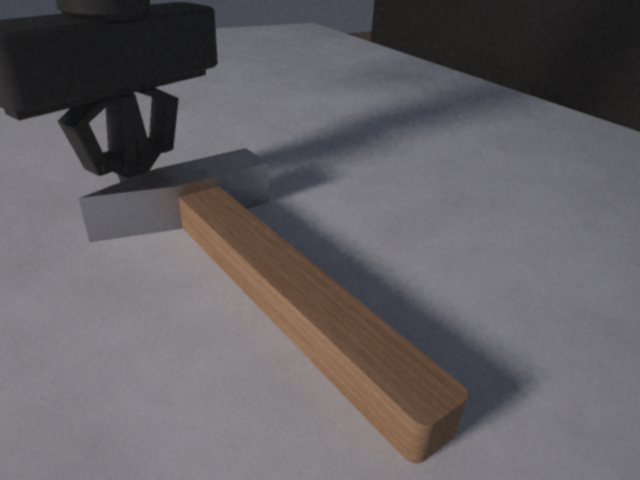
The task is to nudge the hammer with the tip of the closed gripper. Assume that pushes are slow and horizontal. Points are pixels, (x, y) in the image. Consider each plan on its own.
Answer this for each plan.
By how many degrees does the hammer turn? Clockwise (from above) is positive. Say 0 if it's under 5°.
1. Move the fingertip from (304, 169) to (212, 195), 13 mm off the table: 0
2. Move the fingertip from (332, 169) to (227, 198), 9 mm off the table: 0
